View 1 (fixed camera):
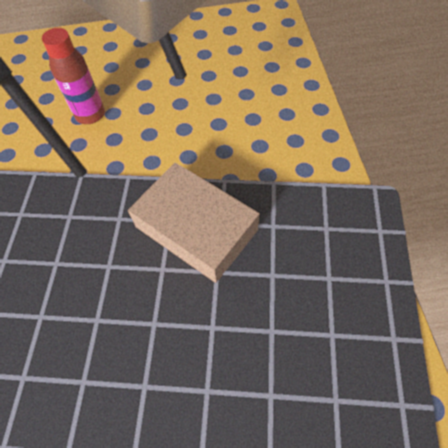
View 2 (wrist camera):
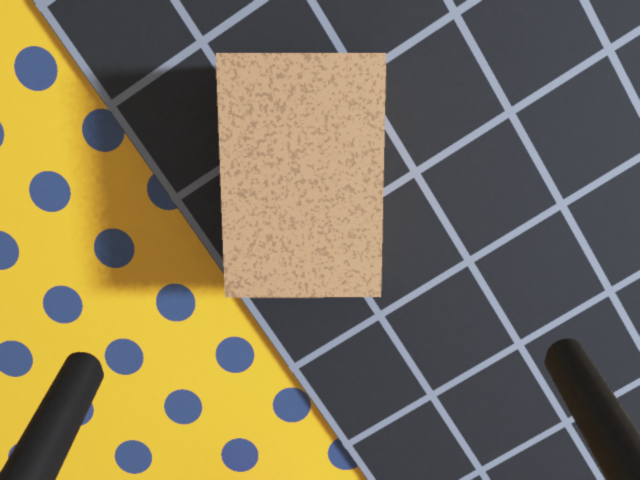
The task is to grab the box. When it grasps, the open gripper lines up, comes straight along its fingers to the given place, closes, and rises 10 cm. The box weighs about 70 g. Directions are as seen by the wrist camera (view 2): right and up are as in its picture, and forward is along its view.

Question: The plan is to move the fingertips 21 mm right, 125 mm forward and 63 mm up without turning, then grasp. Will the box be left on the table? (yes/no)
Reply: yes

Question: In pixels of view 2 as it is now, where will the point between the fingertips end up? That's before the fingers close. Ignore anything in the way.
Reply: (365, 169)

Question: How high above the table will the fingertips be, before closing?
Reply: 14 mm

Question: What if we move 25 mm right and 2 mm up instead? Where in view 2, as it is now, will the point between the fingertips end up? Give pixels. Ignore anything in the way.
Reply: (425, 351)

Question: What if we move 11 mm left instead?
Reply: (280, 358)
